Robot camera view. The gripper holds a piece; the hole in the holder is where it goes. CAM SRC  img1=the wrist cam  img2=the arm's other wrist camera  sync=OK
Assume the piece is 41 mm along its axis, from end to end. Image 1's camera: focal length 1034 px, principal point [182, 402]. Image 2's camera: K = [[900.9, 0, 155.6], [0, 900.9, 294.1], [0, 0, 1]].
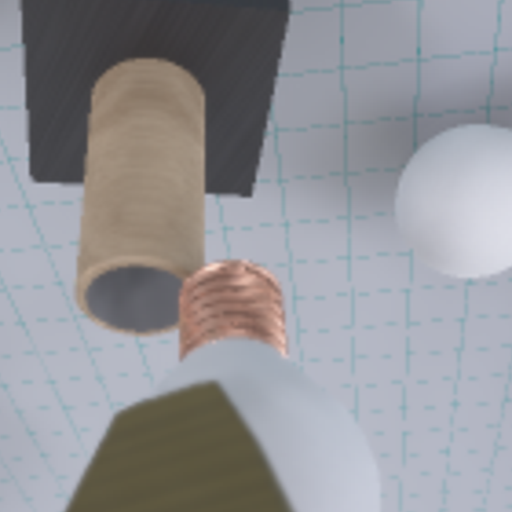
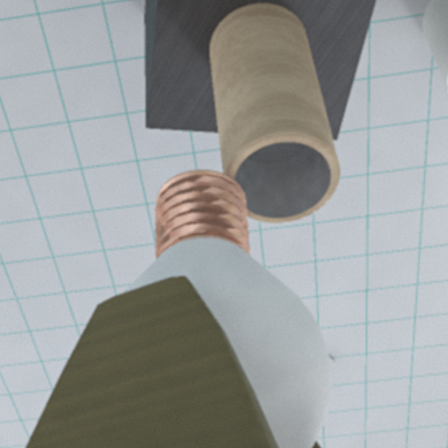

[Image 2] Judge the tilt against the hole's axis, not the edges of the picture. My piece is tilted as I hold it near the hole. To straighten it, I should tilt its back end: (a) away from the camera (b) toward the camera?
b
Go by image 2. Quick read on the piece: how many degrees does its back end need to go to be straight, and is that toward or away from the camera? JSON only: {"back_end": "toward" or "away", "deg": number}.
{"back_end": "toward", "deg": 6}
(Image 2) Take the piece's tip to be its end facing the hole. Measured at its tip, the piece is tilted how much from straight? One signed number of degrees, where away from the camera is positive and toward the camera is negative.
-6°
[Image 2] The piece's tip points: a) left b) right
b
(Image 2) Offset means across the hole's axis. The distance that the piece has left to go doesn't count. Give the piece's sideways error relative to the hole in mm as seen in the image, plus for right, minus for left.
-10.8 mm
